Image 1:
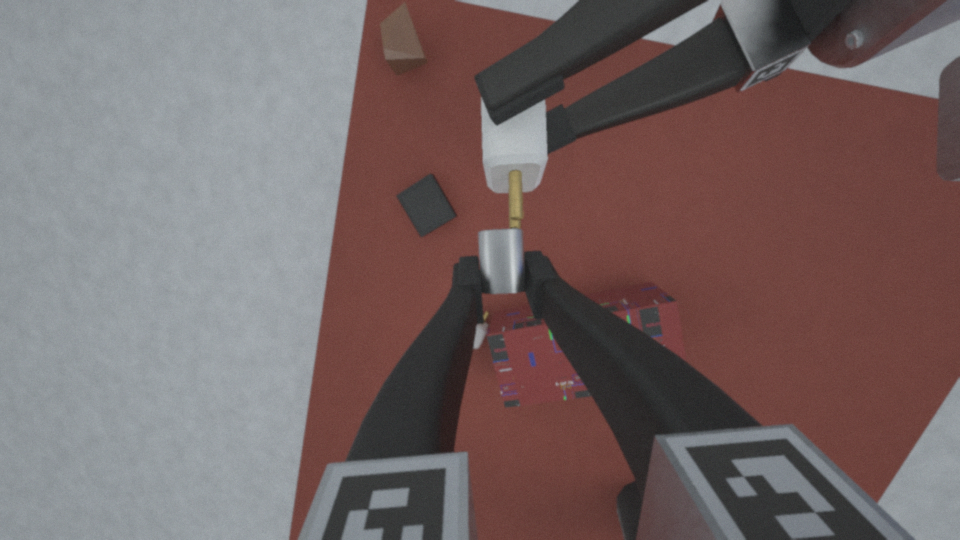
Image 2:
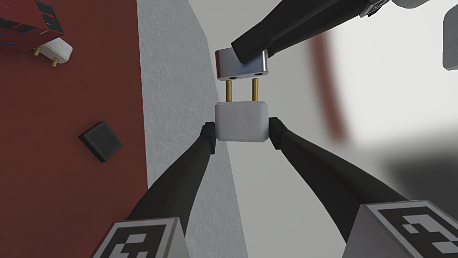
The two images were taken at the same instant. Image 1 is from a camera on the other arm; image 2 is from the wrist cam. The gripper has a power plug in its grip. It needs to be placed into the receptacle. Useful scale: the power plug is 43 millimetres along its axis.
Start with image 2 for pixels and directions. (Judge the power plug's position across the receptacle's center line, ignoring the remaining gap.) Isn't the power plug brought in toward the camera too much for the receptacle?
Yes
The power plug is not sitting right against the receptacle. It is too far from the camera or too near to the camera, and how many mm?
Too near to the camera, by 5 mm.
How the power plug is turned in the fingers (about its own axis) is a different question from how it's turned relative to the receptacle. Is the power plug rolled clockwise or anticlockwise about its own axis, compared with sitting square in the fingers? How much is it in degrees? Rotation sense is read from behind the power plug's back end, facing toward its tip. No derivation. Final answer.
anticlockwise, 14.9 degrees
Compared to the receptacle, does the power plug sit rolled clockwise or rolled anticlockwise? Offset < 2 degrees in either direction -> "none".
none
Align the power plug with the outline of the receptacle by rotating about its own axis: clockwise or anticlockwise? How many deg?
anticlockwise, 0.6 degrees
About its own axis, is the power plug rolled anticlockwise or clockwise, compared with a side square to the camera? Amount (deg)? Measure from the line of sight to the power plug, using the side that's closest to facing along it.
anticlockwise, 10.5 degrees
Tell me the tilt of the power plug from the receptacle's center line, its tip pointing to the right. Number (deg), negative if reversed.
4.3
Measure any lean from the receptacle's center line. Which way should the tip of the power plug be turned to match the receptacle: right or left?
Left
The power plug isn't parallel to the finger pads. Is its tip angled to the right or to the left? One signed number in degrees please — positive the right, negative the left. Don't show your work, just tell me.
3.6
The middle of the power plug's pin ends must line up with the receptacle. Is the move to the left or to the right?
right
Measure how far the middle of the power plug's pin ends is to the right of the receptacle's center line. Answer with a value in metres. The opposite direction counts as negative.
-0.003
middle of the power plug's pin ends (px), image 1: [516, 224]
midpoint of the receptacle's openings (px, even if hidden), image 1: [501, 233]
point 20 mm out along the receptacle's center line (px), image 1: [498, 175]
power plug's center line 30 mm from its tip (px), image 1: [513, 140]
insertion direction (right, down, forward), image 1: [0.05, 1.00, 0.02]
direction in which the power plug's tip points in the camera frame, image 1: [0.03, 1.00, -0.05]
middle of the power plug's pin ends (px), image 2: [241, 79]
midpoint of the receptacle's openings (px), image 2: [245, 76]
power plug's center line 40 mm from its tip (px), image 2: [241, 135]
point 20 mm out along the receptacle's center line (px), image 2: [247, 103]
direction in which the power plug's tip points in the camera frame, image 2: [-0.01, -1.00, -0.10]
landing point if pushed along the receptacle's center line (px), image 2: [241, 75]
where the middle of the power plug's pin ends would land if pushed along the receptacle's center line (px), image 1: [516, 233]
